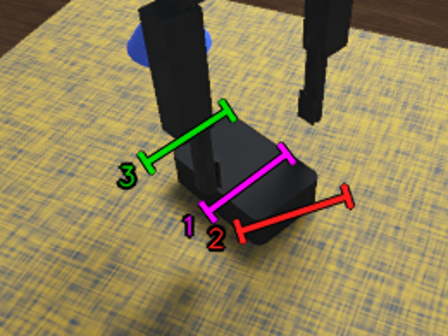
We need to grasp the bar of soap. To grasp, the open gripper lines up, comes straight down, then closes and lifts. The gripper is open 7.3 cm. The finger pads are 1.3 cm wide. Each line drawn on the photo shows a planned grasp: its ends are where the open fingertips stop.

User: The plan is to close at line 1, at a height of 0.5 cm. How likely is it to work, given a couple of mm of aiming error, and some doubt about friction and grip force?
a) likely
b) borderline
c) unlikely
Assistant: a
